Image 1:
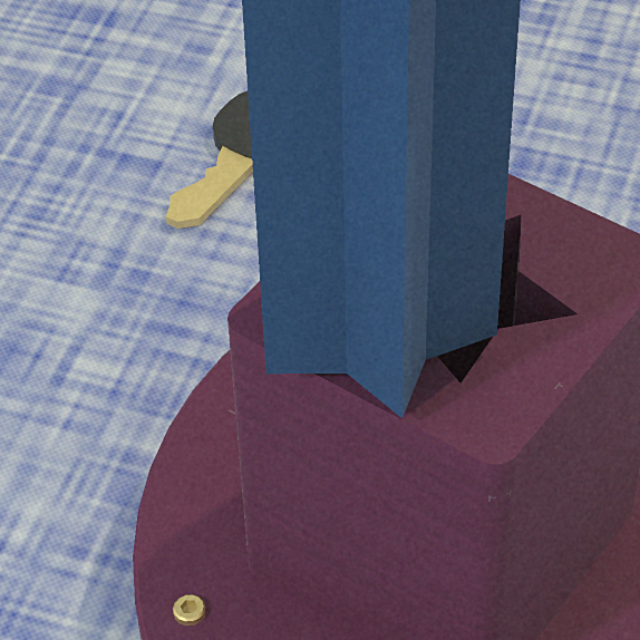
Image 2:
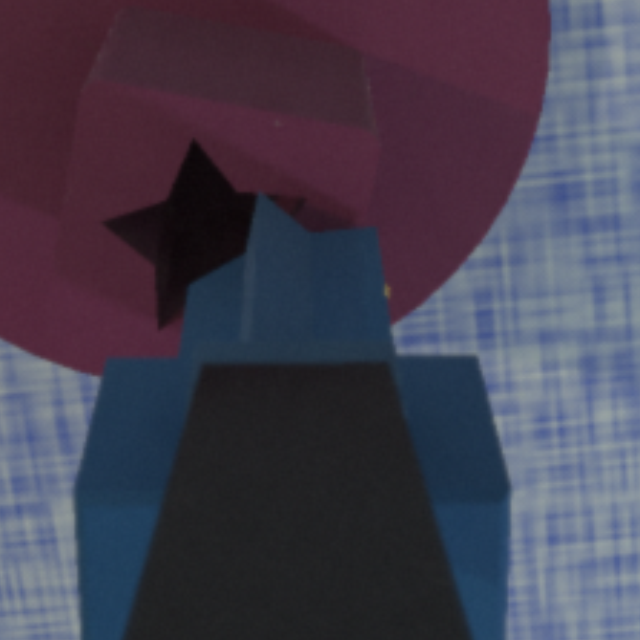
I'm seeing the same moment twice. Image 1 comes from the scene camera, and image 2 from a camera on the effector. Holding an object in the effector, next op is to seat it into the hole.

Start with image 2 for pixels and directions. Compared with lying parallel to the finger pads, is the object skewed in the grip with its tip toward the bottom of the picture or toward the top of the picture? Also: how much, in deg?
0°
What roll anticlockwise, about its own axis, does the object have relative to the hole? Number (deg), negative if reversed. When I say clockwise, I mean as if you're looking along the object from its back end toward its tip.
11
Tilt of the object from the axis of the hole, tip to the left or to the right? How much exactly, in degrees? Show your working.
Tip at (292, 281)
20 mm back along its center line: (292, 331)
If it were straight, that would be at (292, 331)
The difference has a component of 0.0 px to the left
At about 7.05 px/mm, that's 0.0 / 7.05 = 0.0 mm
Its back end leans asin(0.0 / 20) = 0° that way
Answer: 0°
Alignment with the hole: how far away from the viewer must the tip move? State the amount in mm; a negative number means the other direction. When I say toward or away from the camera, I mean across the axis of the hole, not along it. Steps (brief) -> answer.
Image 2: tip at (292, 281), hole at (208, 242)
Image 1: tip at (373, 332), hole at (454, 287)
Let g be the gap along the axis, d the offset away from image 2's camera, and s the offset to the right in image 2
s ≈ 13.1 mm
In image 2 it looks 4.4 mm out along the axis: 0.33 g + 0.94 d - 0.07 s = 4.4
In image 1 it looks -6.1 mm out along the axis: 0.69 g + 0.29 d - 0.66 s = -6.1
Solving: g = 1.5 mm, d = 5.1 mm
Answer: -5.1
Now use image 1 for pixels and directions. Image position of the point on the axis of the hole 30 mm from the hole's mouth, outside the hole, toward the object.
(461, 114)
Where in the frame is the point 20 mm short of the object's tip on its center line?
(373, 220)
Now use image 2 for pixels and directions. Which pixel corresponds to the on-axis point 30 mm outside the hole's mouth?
(199, 315)
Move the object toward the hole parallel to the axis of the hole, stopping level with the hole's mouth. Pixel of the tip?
(292, 278)
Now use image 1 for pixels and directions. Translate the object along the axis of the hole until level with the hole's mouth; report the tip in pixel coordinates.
(373, 339)
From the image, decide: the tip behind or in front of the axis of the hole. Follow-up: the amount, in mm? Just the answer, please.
9.6 mm in front
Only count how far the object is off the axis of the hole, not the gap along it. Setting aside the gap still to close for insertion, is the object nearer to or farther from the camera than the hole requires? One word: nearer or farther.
nearer
